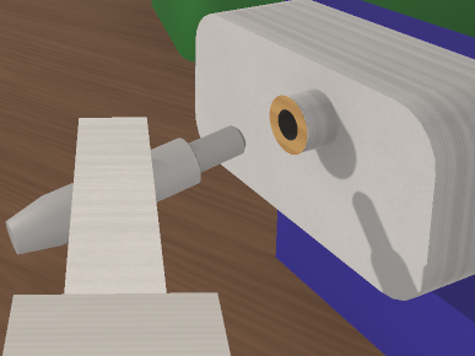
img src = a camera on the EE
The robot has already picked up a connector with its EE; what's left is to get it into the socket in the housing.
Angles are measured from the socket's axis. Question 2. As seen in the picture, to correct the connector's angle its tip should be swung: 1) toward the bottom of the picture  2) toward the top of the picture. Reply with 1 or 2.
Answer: 1
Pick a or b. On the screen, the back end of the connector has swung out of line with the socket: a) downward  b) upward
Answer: a
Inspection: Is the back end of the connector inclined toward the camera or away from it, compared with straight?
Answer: The back end is inclined 6° away from the camera.
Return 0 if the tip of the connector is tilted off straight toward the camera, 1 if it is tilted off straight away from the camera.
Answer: 0
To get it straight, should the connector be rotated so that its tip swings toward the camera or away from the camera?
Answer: Away from the camera
